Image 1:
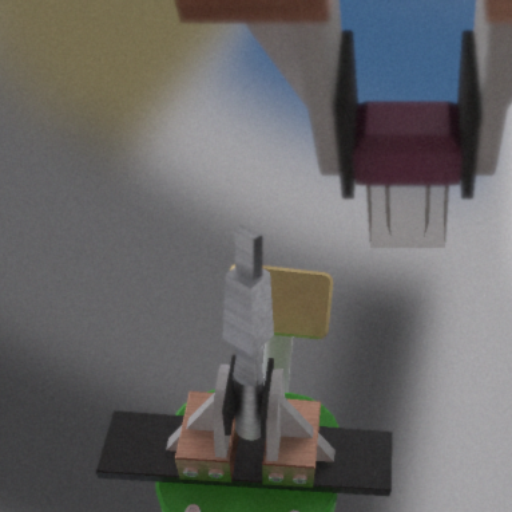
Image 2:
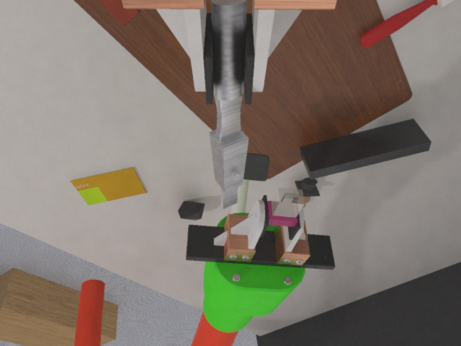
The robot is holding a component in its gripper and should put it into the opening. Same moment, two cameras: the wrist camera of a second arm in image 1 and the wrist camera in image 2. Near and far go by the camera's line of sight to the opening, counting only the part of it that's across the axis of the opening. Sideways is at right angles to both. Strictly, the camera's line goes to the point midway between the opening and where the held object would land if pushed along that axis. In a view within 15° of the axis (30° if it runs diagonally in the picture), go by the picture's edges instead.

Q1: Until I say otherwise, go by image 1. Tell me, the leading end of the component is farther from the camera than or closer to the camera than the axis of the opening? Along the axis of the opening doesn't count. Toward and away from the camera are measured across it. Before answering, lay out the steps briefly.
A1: Tip at (247, 232), opening at (407, 229)
Gap along the axis ≈ 26.5 mm
Pushed straight in, it lands at (222, 141)
Its miss has a component of 111.0 px farther from the camera
Scale that way ≈ 3.51 px/mm
Offset = 111.0 / 3.51 = 31.6 mm
Answer: Farther
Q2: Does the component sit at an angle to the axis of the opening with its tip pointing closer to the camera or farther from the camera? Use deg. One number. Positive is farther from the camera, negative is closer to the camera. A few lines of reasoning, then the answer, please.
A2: Tip at (247, 232)
50 mm back along its center line: (248, 366)
If it were straight, that would be at (280, 350)
The difference has a component of 14.1 px closer to the camera
At about 2.82 px/mm, that's 14.1 / 2.82 = 5.0 mm
Its rear end leans asin(5.0 / 50) = 6° that way, so its tip points farther from the camera
Answer: 6
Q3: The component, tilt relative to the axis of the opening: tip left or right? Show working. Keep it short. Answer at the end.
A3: Tip at (247, 232)
50 mm back along its center line: (248, 366)
If it were straight, that would be at (280, 350)
The difference has a component of 32.1 px left
At about 3.47 px/mm, that's 32.1 / 3.47 = 9.3 mm
Its rear end leans asin(9.3 / 50) = 11° that way, so its tip points right
Answer: Right
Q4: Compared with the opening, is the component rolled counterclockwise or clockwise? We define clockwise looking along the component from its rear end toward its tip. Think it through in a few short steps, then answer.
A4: Across its tip, its midline runs from (236, 226) to (258, 237)
Matched to the opening, that would run from (233, 230) to (261, 233)
So it's rolled about 30° counterclockwise
Answer: Counterclockwise
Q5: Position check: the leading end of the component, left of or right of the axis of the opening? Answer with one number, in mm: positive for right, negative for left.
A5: -32.6
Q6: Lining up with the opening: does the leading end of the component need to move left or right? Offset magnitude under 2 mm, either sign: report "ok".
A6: Right
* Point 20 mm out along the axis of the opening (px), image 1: (407, 297)
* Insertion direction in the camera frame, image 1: [0.00, -0.59, -0.81]
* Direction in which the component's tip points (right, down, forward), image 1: [0.16, -0.69, -0.71]
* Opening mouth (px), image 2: (291, 195)
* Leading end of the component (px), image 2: (228, 203)
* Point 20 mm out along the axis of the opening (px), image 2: (303, 173)
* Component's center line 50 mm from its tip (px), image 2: (228, 103)
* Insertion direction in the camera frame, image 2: [-0.17, 0.58, 0.79]
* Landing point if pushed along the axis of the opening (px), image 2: (219, 232)
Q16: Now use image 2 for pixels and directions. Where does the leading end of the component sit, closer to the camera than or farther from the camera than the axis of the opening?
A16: Closer
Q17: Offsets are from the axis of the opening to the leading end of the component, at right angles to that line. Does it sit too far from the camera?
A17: No.
